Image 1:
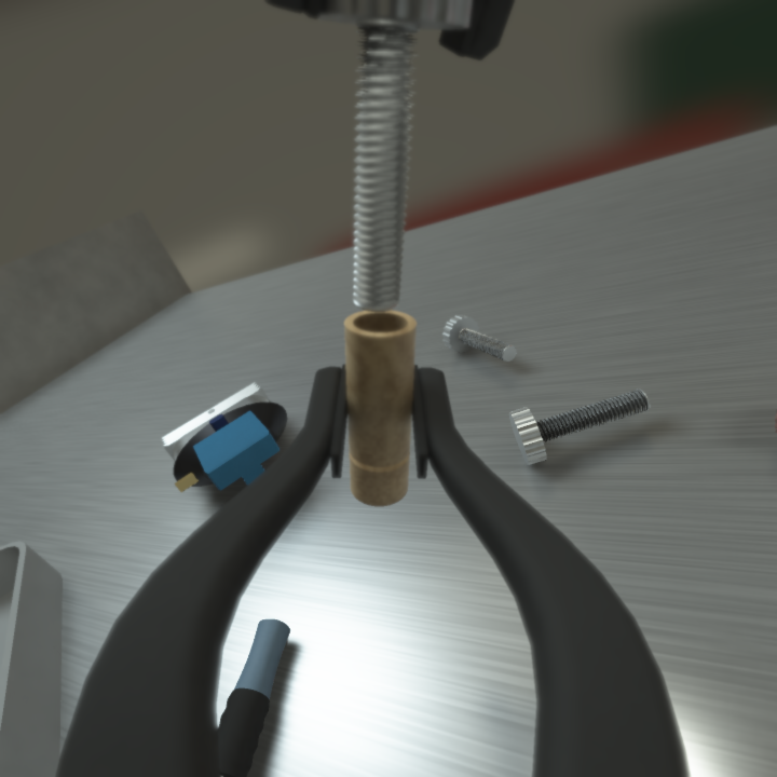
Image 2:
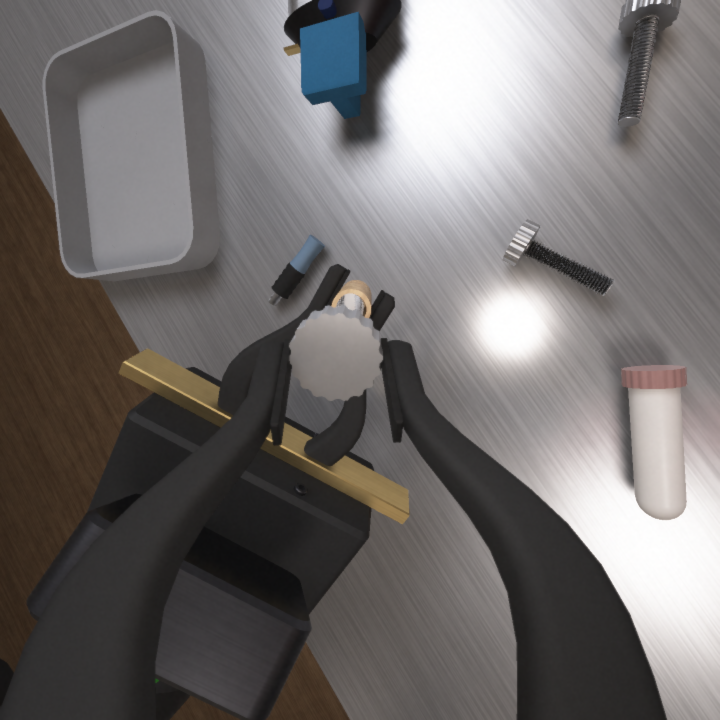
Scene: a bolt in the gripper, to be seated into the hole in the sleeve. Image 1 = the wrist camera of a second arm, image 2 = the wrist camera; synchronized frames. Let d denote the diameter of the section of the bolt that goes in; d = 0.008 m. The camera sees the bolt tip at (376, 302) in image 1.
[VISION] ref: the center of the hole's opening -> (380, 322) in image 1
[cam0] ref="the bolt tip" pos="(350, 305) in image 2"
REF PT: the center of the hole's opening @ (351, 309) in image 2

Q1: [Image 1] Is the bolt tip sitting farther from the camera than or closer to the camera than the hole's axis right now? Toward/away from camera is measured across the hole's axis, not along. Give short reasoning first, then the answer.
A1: Leading end at (376, 302), hole at (380, 322)
Gap along the axis ≈ 3.1 mm
Pushed straight in, it lands at (376, 319)
Its miss has a component of 2.7 px farther from the camera
Scale that way ≈ 2.16 px/mm
Offset = 2.7 / 2.16 = 1.2 mm
Final answer: Farther
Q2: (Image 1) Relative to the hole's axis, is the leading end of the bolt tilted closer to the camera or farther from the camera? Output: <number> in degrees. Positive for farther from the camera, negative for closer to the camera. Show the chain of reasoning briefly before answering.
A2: If it were straight, the bolt would be seen about 71° from end-on
It's seen about 65° from end-on
Its rear end leans 71 - 65 = 6° closer to the camera, so its leading end points farther from the camera
Final answer: 6
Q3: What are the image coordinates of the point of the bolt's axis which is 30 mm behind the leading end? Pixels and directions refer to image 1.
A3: (385, 88)
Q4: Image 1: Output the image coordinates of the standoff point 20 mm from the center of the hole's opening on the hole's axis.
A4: (381, 194)
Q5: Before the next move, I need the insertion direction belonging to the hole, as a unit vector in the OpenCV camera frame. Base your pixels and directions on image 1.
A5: [-0.02, 0.87, 0.50]
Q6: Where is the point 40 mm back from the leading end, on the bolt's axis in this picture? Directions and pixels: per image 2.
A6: (336, 354)
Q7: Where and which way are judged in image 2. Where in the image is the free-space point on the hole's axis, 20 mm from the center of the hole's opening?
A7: (347, 320)
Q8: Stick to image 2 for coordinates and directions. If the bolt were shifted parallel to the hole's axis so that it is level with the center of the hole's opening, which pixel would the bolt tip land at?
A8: (351, 304)
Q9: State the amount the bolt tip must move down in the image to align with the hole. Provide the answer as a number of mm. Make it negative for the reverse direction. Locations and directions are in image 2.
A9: 1.4
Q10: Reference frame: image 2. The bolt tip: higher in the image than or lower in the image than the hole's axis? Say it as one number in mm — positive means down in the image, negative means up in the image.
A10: -1.4
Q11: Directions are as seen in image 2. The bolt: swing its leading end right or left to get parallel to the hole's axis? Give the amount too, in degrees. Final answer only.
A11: Left, 1°
